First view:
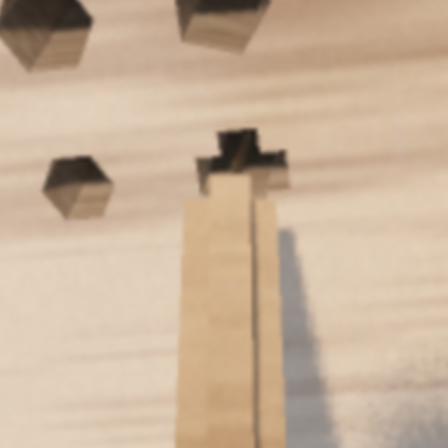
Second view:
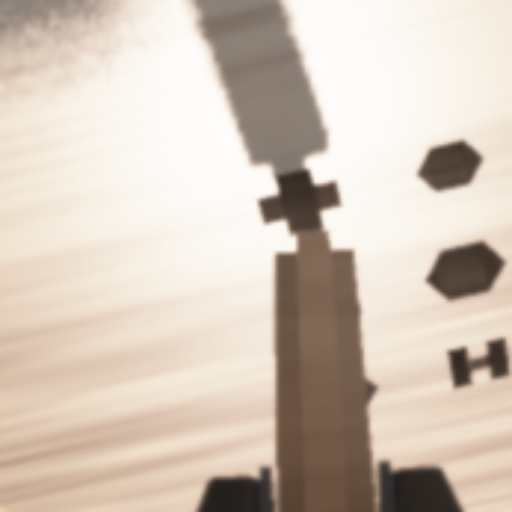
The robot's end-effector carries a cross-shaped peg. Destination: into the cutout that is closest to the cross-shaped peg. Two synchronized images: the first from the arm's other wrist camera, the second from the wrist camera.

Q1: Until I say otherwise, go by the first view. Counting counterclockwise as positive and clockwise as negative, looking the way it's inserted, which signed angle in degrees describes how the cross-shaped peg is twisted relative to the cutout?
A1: -9°
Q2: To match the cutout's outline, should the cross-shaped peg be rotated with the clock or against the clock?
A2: against
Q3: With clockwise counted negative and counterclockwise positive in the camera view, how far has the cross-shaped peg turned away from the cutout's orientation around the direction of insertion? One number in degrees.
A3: -9°
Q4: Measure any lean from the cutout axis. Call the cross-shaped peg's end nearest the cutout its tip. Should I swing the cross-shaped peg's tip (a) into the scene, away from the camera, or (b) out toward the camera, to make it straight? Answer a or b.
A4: a
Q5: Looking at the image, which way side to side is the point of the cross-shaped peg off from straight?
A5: Left
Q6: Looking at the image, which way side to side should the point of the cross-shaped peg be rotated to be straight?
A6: Right
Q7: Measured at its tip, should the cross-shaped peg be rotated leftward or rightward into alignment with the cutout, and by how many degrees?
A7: Rightward, 9°
